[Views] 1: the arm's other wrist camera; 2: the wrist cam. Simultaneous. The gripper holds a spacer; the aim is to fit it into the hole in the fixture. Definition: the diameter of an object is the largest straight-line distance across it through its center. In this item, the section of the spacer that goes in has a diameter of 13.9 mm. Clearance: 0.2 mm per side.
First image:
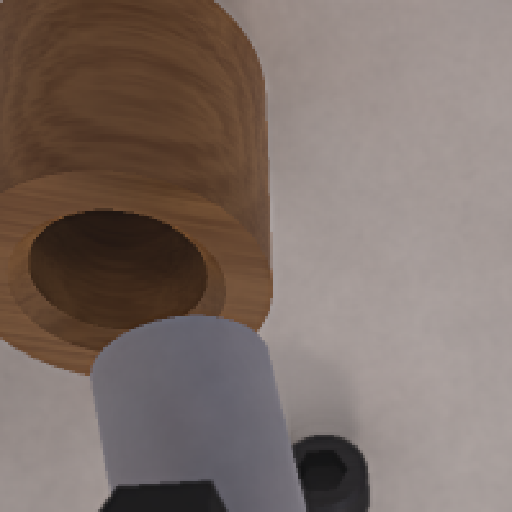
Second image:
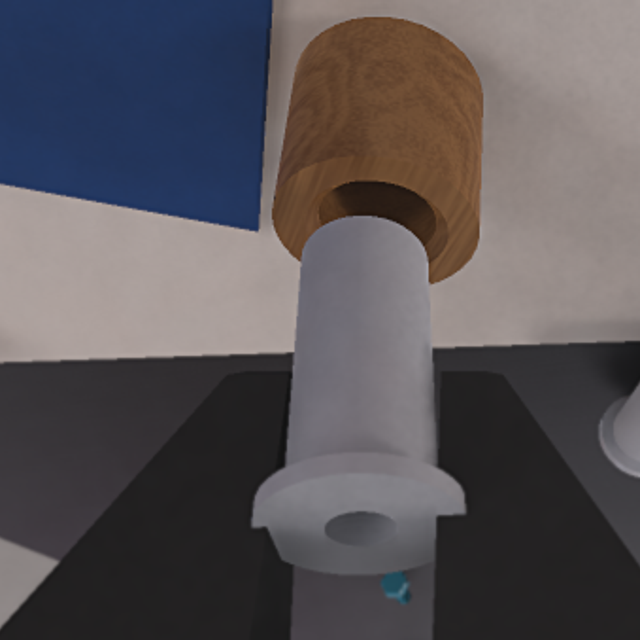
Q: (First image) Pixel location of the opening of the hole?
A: (118, 288)
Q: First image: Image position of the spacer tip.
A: (181, 371)
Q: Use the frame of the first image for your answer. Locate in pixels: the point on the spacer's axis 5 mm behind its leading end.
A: (192, 426)
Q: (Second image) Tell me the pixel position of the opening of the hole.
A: (376, 230)
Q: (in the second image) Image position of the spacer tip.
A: (365, 264)
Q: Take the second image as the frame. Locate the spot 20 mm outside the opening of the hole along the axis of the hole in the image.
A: (363, 375)
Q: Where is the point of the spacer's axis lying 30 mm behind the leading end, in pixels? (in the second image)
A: (362, 500)
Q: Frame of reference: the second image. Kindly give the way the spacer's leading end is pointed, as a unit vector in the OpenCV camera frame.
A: [-0.07, -0.82, 0.57]
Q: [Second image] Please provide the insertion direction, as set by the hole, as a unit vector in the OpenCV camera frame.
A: [0.02, -0.90, 0.44]
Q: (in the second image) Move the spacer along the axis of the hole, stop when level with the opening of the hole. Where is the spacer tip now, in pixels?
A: (371, 201)
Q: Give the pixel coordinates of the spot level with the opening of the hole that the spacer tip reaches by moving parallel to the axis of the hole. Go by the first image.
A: (181, 279)
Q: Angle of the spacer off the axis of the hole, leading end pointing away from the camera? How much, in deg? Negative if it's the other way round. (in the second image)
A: 10
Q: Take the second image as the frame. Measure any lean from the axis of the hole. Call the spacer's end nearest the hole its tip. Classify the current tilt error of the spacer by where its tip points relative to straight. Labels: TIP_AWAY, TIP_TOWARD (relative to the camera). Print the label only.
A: TIP_AWAY
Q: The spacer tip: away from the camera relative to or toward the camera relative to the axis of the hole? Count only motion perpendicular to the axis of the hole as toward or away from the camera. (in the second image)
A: toward
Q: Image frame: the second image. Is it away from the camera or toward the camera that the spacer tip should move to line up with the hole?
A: away
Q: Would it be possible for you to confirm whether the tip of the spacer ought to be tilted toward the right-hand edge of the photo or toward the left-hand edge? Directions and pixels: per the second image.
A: It ought to be tilted toward the right-hand edge.
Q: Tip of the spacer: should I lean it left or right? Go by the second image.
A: Right.
